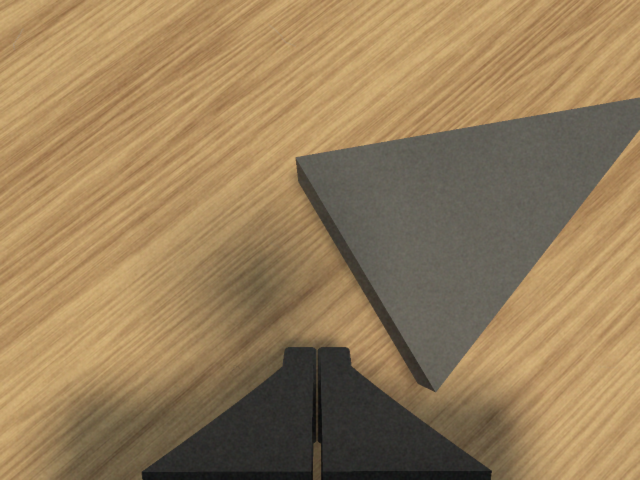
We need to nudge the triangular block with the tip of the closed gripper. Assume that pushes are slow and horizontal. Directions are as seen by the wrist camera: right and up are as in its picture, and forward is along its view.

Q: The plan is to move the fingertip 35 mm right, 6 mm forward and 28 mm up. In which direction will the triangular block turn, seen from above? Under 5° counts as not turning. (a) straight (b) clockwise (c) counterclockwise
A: c
